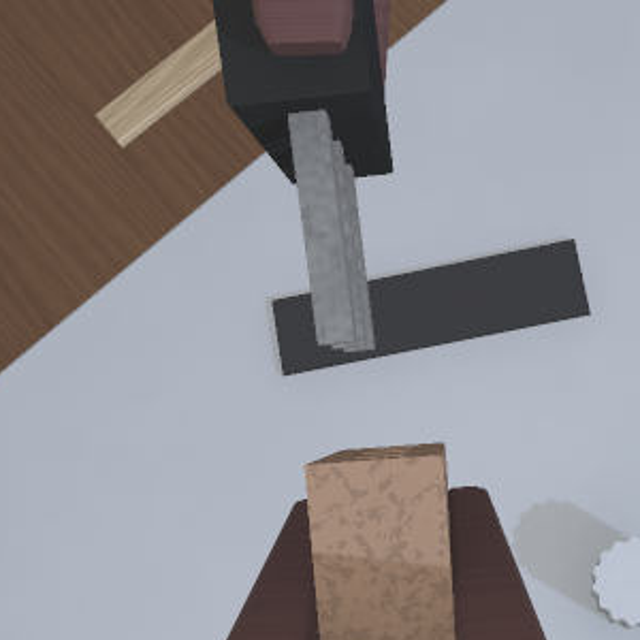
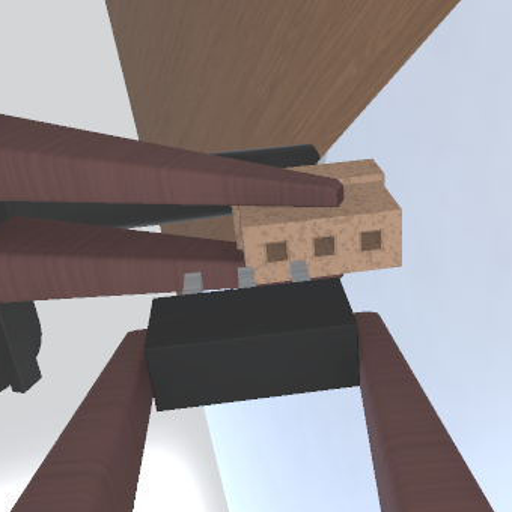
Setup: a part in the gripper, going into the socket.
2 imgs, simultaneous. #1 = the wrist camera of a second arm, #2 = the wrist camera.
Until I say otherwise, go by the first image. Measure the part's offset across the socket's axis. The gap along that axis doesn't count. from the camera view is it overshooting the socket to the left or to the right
to the left
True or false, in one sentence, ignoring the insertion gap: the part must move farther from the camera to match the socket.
True, it must move farther from the camera.
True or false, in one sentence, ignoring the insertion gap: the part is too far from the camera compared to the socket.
False, it is not too far from the camera.
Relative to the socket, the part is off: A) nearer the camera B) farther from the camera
A
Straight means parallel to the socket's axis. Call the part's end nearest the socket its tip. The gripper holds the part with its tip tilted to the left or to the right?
The tip is tilted to the right.
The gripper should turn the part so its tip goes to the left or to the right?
So the tip goes to the left.
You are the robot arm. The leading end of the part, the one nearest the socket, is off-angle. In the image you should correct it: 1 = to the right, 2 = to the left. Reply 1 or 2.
2
